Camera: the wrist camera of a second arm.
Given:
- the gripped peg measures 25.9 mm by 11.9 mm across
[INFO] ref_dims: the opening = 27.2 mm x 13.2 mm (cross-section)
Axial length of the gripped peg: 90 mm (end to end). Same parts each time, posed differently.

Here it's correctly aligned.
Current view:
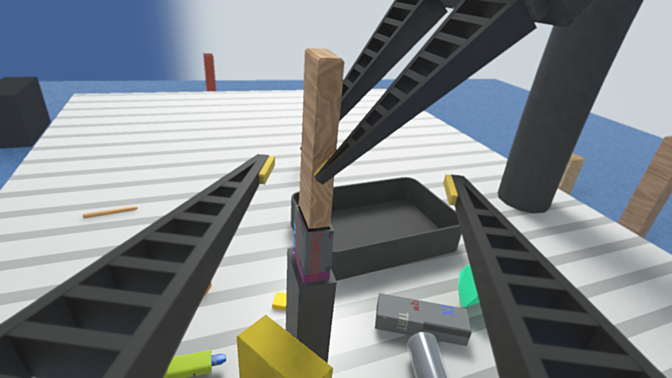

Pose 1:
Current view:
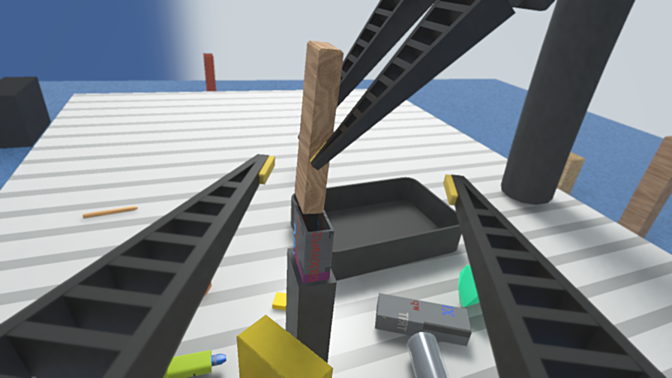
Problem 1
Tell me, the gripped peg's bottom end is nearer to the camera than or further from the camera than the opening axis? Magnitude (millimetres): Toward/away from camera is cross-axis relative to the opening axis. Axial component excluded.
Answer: further, 11.4 mm

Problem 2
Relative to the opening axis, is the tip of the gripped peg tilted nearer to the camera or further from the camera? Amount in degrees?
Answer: nearer, 1.3°
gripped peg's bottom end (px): [307, 203]
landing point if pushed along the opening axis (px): [307, 206]
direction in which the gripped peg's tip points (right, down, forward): [-0.13, 0.88, 0.47]

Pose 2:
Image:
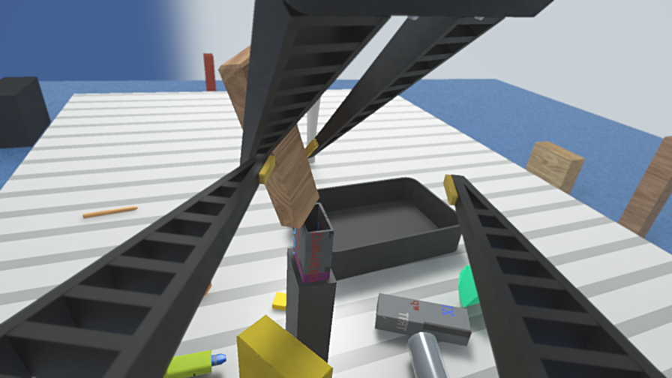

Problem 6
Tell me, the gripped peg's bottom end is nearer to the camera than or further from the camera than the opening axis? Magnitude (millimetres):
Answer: nearer, 3.7 mm

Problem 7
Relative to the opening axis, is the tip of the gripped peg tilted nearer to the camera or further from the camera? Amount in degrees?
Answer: further, 7.9°
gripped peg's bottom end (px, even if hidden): [301, 212]
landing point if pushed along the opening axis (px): [301, 220]
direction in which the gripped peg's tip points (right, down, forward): [0.20, 0.78, 0.60]

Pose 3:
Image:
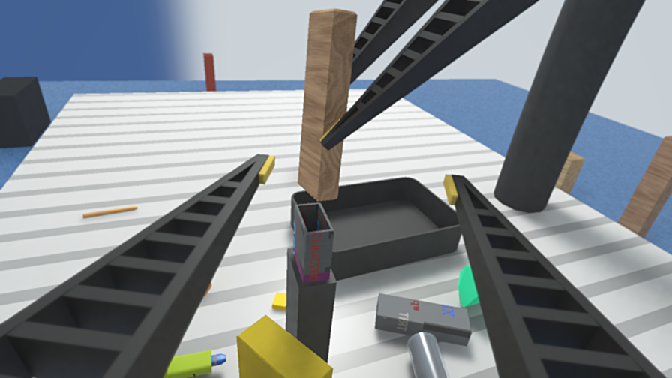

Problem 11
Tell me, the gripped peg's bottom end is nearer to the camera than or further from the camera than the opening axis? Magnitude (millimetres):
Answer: nearer, 3.6 mm

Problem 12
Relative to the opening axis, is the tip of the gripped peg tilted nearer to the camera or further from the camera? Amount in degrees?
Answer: nearer, 9.4°
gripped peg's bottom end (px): [316, 192]
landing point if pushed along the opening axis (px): [314, 220]
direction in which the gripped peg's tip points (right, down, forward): [-0.10, 0.94, 0.34]

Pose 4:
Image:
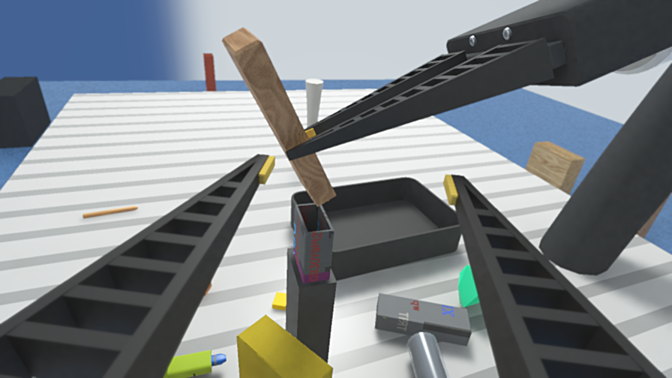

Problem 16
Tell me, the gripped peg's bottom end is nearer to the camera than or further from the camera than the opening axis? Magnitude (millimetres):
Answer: further, 2.5 mm

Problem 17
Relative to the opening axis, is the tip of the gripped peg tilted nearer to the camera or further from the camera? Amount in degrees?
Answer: further, 15.2°
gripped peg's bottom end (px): [318, 189]
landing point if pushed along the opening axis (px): [316, 214]
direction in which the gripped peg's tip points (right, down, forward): [0.32, 0.68, 0.66]
